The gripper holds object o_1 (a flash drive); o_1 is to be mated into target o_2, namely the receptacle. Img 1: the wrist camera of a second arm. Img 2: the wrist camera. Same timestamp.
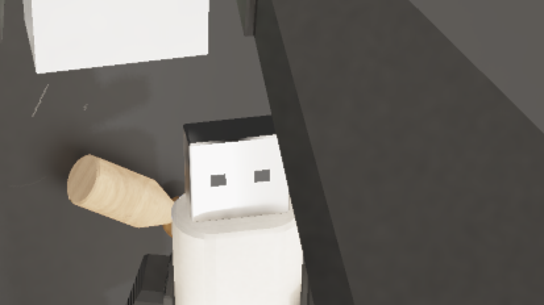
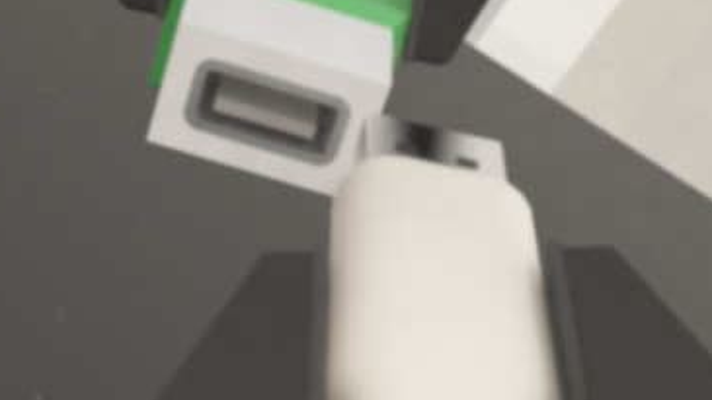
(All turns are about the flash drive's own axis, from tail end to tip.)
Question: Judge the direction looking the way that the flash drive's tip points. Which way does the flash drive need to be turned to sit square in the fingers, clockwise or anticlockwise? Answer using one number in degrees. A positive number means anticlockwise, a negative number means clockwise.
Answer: 16
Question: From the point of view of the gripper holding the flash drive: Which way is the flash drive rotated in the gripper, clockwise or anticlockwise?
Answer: Clockwise
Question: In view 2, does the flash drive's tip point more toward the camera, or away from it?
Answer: Away
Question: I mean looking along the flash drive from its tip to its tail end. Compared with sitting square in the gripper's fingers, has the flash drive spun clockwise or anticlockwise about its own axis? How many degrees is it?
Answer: Anticlockwise, 16°
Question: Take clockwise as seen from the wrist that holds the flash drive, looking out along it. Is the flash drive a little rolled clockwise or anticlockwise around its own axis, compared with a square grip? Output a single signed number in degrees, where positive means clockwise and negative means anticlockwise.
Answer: 16
